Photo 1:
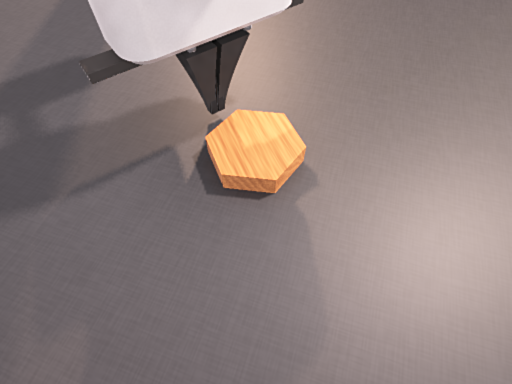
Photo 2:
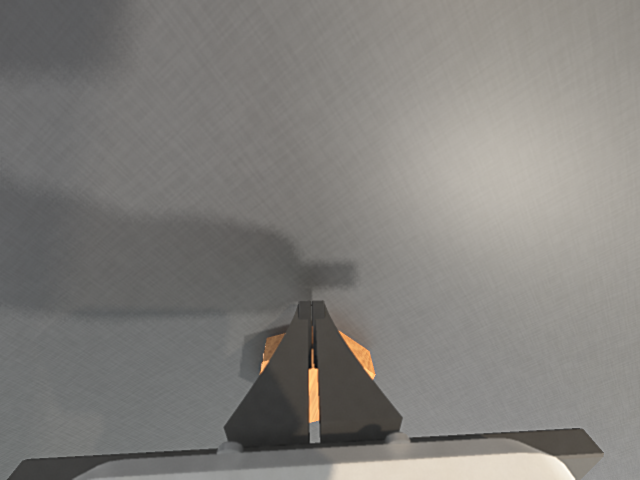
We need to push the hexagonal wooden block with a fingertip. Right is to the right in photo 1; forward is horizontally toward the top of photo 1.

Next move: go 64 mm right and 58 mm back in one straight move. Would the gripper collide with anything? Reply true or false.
true
